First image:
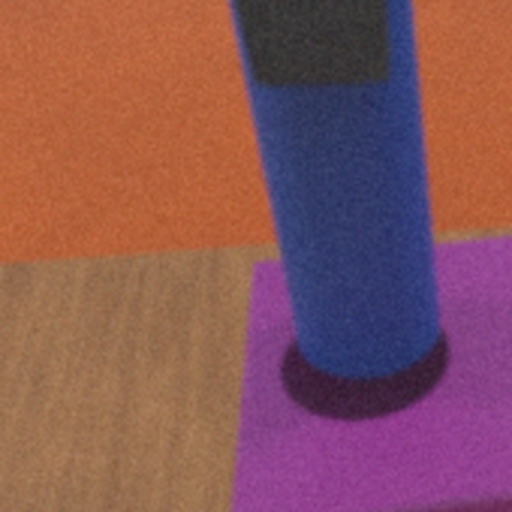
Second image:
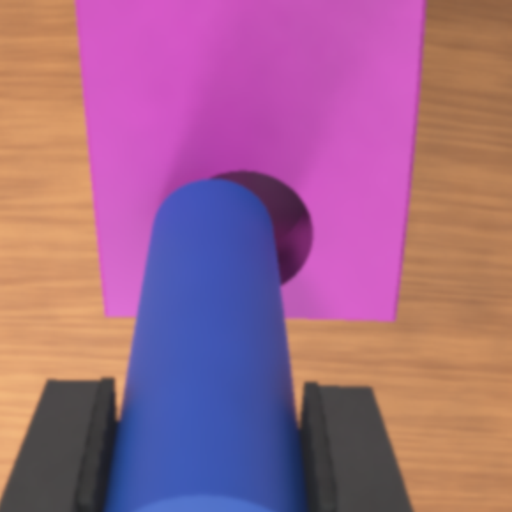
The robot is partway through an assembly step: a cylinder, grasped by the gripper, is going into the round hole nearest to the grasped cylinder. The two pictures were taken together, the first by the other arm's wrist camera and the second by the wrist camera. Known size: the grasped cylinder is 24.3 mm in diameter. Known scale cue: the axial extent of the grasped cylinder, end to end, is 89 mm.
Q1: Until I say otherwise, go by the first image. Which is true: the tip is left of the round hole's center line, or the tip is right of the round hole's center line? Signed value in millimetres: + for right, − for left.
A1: 1
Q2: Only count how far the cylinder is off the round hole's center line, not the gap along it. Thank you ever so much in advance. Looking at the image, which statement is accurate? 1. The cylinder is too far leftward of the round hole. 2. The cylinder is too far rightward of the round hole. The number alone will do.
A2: 2
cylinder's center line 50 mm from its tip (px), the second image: [209, 376]
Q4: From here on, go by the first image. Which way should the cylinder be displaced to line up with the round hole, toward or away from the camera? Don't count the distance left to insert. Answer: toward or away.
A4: toward
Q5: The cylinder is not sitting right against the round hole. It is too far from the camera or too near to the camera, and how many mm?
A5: Too far from the camera, by 6 mm.
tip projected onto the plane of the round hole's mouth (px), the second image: [212, 231]
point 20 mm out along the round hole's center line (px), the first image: [350, 271]
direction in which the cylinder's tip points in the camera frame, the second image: [0.04, -0.62, 0.79]
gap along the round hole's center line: 2 mm
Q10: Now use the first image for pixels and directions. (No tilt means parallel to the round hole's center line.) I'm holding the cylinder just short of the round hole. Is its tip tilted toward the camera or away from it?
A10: Away from the camera.
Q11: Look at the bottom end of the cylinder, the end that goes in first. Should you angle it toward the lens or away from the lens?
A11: toward
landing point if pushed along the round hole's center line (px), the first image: [370, 333]
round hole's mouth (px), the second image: [243, 235]
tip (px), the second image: [212, 235]
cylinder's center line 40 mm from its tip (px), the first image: [343, 142]
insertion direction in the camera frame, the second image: [0.07, -0.63, 0.77]
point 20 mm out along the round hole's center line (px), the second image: [242, 283]
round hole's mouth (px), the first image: [366, 359]
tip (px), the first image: [369, 326]
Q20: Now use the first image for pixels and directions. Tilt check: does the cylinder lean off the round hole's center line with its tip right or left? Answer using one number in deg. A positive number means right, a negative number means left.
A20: -1
